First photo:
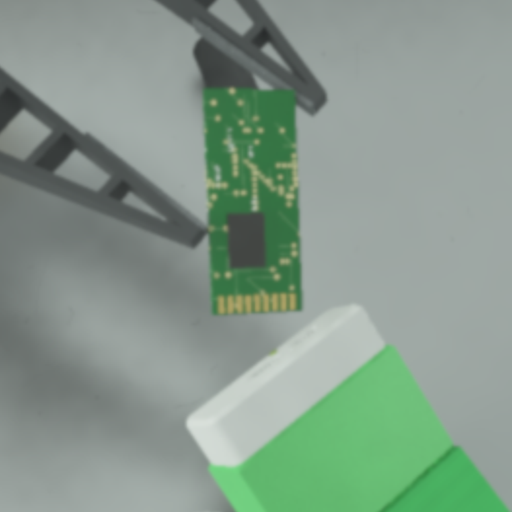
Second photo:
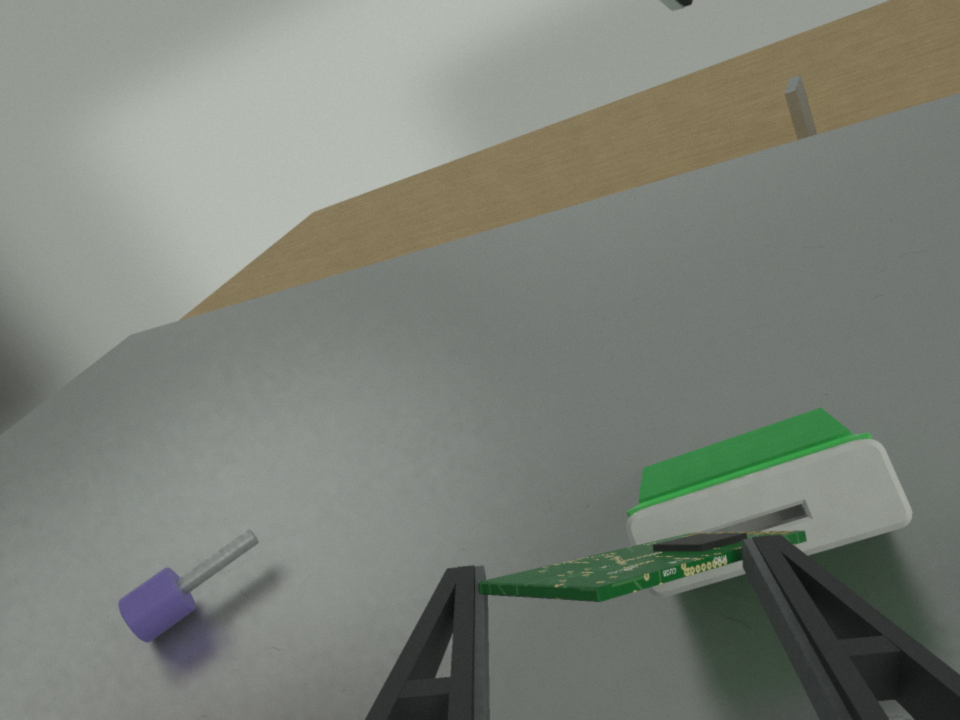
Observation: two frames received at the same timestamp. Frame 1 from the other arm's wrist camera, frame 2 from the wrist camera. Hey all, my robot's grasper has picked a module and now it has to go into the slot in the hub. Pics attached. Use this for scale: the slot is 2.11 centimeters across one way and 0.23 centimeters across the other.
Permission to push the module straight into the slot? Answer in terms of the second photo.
Not yet. Swing the module's rear end 31° to the right and 4° toward the top of the picture, pivoting on its tip. Roll it 13° anticlockwise, as seen from its rear end. Then guide it straight in.

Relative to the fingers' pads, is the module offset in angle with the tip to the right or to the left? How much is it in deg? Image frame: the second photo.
45° right
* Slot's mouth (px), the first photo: (282, 352)
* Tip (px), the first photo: (257, 313)
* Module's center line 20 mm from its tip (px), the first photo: (254, 221)
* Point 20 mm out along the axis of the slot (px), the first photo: (234, 276)
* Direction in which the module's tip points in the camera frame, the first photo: [0.03, 1.00, 0.06]
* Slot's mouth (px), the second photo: (744, 529)
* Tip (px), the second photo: (745, 536)
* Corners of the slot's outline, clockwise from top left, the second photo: (683, 540), (802, 503), (808, 517), (687, 553)
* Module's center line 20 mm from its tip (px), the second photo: (672, 555)
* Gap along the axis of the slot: 1.0 cm
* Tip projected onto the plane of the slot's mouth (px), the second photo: (744, 530)
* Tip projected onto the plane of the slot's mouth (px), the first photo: (282, 352)

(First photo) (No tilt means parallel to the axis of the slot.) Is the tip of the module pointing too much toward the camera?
Yes
